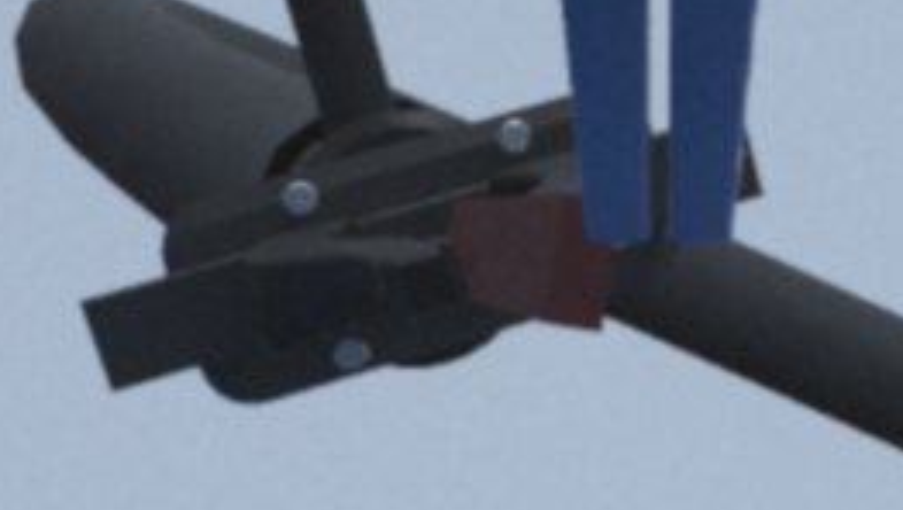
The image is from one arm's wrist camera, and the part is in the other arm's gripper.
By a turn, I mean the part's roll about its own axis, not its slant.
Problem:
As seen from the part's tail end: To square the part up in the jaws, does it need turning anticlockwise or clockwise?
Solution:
Clockwise

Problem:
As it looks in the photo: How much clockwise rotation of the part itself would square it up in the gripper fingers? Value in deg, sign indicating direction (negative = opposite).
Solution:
-26.0
